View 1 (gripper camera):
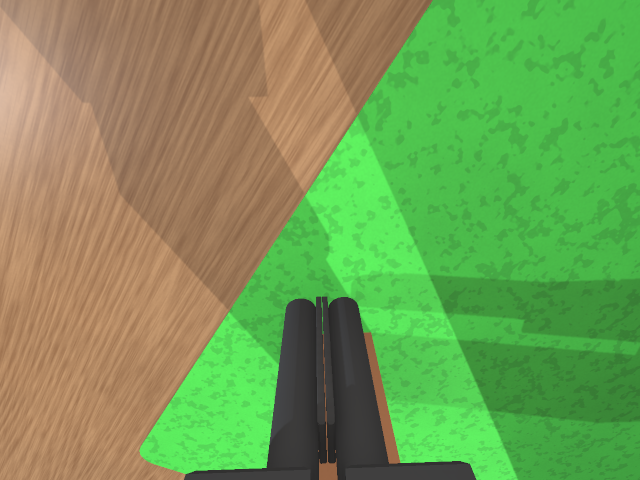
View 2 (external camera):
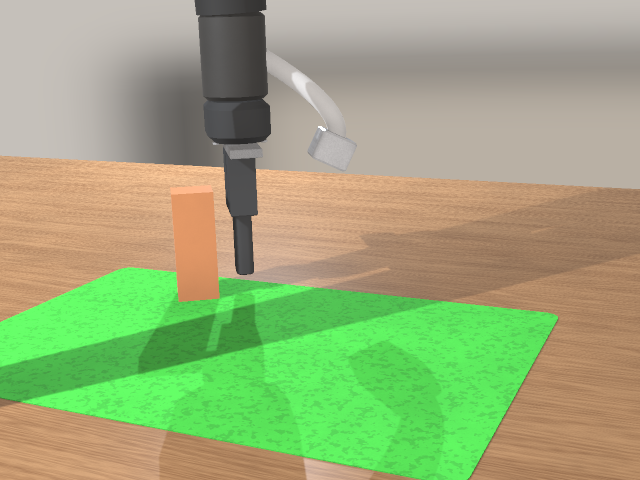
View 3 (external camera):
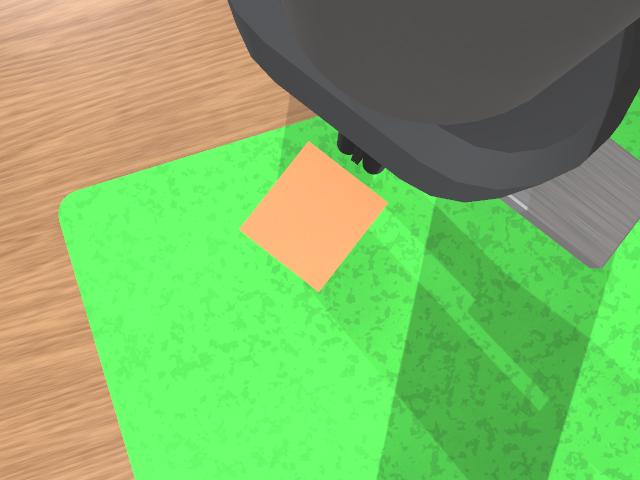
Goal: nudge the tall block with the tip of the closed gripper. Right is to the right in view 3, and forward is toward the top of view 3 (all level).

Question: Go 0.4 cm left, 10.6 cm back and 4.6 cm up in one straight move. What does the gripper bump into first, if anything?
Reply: The tall block
